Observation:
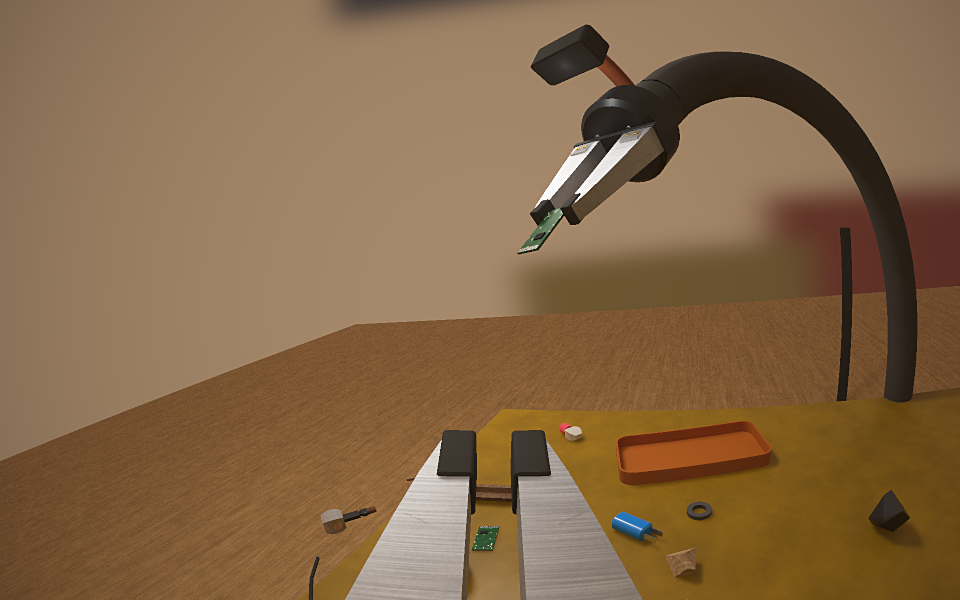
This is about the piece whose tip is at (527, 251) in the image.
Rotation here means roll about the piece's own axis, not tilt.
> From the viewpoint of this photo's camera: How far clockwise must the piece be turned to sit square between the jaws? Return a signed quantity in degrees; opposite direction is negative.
7

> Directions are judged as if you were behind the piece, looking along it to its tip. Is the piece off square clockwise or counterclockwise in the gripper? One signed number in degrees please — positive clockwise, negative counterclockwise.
7

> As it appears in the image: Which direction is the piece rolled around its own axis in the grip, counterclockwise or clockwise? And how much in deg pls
counterclockwise, 7 deg
